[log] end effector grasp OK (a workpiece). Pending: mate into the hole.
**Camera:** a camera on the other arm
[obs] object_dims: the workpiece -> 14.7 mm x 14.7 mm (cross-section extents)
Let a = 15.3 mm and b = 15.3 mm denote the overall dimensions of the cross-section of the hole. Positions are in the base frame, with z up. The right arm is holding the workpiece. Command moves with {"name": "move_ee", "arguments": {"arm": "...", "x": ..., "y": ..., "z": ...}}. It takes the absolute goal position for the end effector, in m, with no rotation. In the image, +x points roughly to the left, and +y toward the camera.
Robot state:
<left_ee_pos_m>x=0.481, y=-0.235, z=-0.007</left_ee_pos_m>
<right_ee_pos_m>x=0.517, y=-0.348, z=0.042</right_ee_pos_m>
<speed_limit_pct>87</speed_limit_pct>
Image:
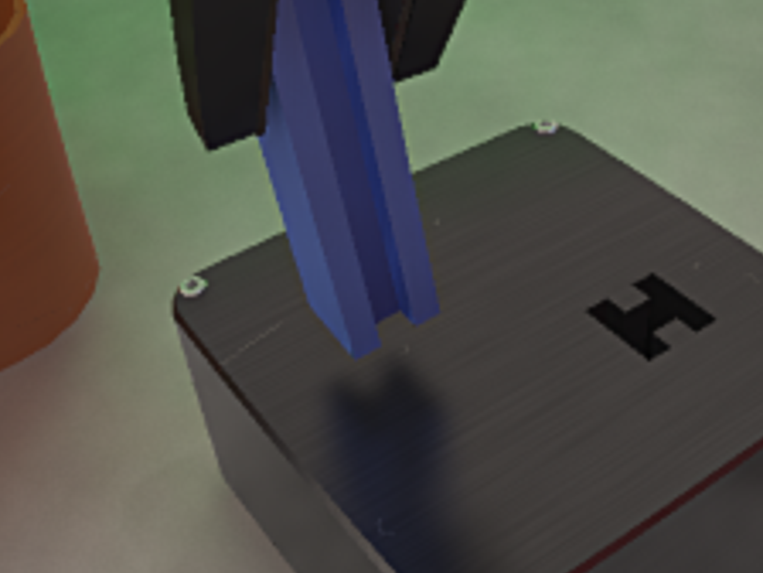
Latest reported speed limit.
87%
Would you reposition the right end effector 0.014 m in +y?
{"name": "move_ee", "arguments": {"arm": "right", "x": 0.517, "y": -0.334, "z": 0.042}}
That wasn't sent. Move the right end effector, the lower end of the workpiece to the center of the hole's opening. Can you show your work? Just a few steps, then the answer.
Now at x=0.517, y=-0.348, z=0.042
Move by x=-0.043, y=-0.009, z=-0.009
x: 0.517 - 0.043 = 0.474
y: -0.348 - 0.009 = -0.357
z: 0.042 - 0.009 = 0.033
Answer: {"name": "move_ee", "arguments": {"arm": "right", "x": 0.474, "y": -0.357, "z": 0.033}}
